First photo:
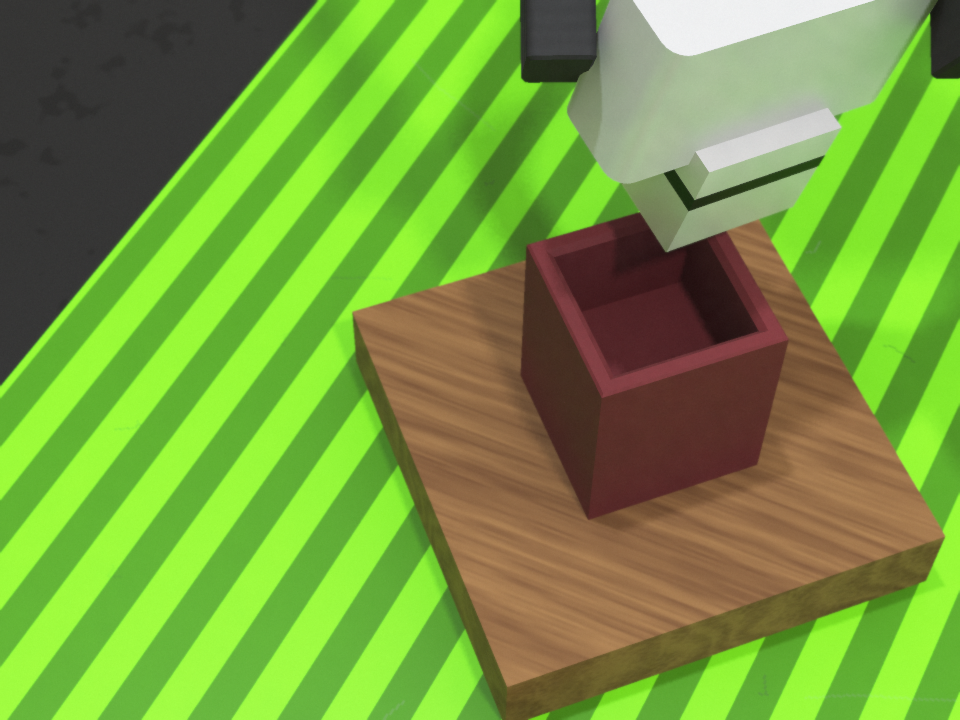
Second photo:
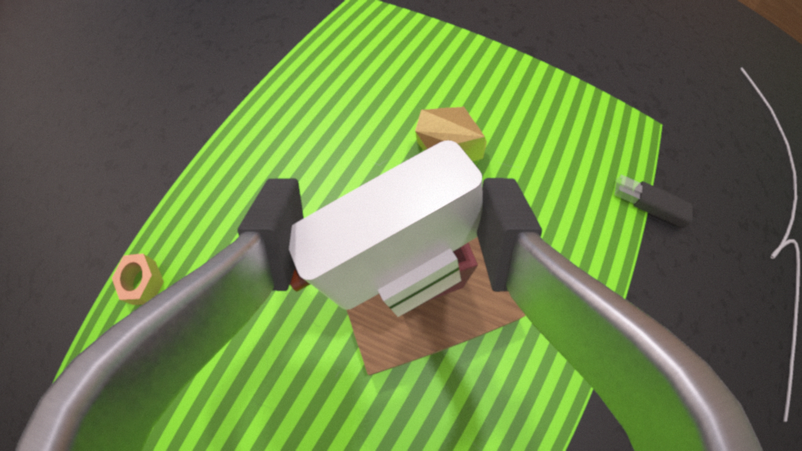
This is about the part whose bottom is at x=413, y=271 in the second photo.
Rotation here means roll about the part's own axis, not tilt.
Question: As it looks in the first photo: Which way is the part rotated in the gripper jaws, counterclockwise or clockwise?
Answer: counterclockwise
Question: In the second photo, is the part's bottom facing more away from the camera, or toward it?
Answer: away
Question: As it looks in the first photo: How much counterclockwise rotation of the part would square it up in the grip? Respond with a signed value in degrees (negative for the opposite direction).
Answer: -27
